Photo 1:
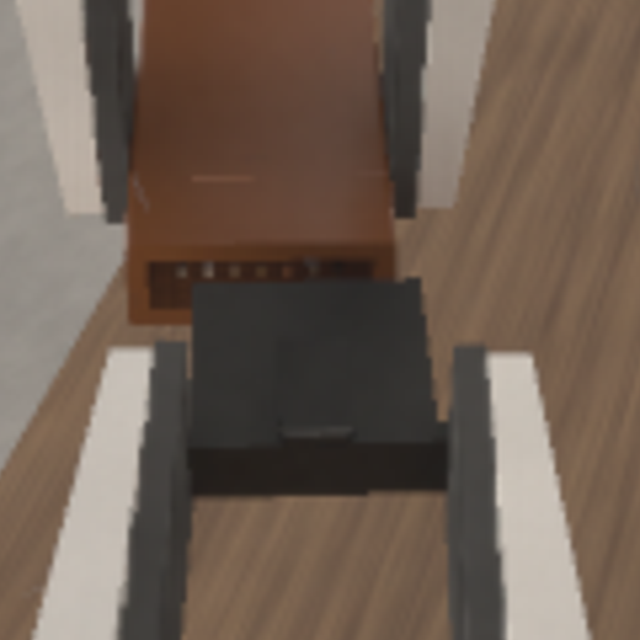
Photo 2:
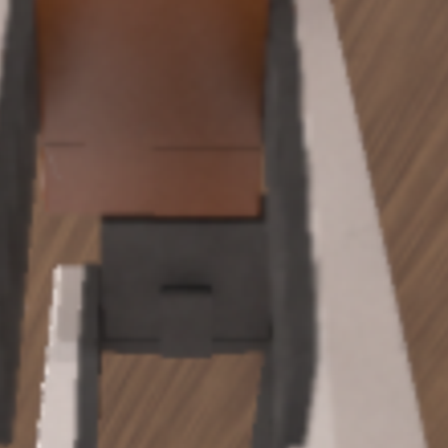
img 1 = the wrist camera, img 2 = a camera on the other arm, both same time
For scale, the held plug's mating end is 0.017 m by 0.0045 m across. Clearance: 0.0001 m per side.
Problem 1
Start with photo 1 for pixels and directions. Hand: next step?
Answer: Move the held plug 0.3 cm to the left. Then guide it straight in.
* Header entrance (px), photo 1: (261,284)
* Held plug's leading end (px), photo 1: (306,301)
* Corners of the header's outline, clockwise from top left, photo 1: (146,262), (374,258), (373,306), (149,309)
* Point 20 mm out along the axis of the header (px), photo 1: (263,471)
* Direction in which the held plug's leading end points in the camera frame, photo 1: [-0.04, -0.59, 0.80]
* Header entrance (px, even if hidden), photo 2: (151,188)
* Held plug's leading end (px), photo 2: (186,206)
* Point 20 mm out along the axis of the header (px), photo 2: (151,332)
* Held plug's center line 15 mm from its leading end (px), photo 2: (186,316)
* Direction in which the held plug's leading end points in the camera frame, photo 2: [-0.01, -0.88, -0.47]
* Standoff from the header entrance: 0.2 cm
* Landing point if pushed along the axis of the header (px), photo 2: (187,189)
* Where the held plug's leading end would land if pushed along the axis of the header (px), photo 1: (306,282)
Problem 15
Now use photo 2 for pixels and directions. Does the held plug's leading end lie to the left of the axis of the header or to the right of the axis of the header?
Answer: Right
